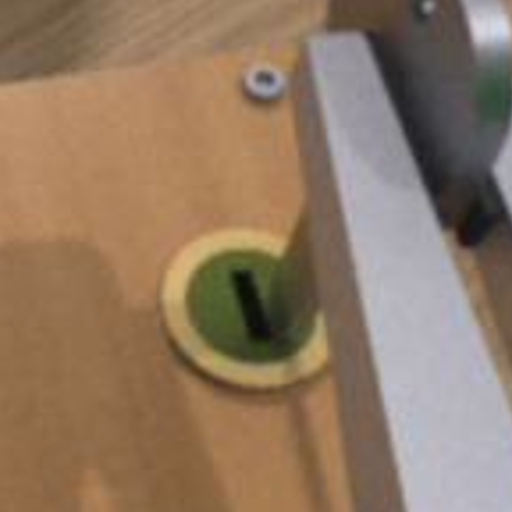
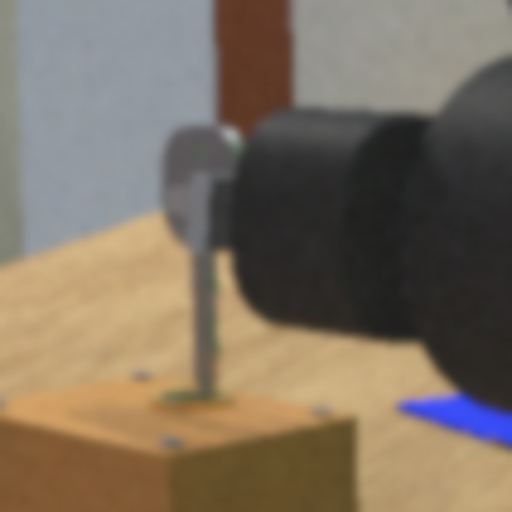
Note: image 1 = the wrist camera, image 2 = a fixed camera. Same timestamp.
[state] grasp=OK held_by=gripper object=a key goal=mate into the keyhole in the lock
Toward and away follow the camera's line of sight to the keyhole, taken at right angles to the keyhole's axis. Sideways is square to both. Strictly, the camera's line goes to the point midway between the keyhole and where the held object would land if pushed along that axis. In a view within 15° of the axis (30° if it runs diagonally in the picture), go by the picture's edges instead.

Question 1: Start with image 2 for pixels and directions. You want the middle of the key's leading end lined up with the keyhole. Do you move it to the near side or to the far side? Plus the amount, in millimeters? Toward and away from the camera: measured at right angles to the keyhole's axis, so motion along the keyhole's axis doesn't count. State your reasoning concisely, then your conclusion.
Image 2: tip at (209, 394), keyhole at (191, 395)
Image 1: tip at (283, 326), keyhole at (250, 305)
Let g be the gap along the axis, d the offset away from image 2's camera, and s the offset to the right in image 2
s ≈ 4.0 mm
In image 2 it looks 0.2 mm out along the axis: 0.98 g + 0.2 d = 0.2
In image 1 it looks -0.8 mm out along the axis: 0.45 g + 0.89 d - 0.1 s = -0.8
Solving: g = 0.3 mm, d = -0.6 mm
Answer: 0.6 mm to the far side

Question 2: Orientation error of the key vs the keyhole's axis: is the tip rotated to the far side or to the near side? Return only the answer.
near side

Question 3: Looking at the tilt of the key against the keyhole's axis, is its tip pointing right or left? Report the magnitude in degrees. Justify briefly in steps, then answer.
Tip at (209, 394)
50 mm back along its center line: (203, 172)
If it were straight, that would be at (203, 174)
The difference has a component of 0.0 px right
At about 4.48 px/mm, that's 0.0 / 4.48 = 0.0 mm
Its upper end leans asin(0.0 / 50) = 0° that way
Answer: 0°
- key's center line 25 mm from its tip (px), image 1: (342, 200)
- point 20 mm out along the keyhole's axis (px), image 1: (284, 222)
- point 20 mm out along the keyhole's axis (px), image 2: (189, 308)
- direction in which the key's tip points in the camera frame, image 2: [0.03, 1.00, 0.03]
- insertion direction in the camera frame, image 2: [0.03, 0.99, 0.14]
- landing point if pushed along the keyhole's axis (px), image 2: (209, 396)
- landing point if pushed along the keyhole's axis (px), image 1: (282, 328)
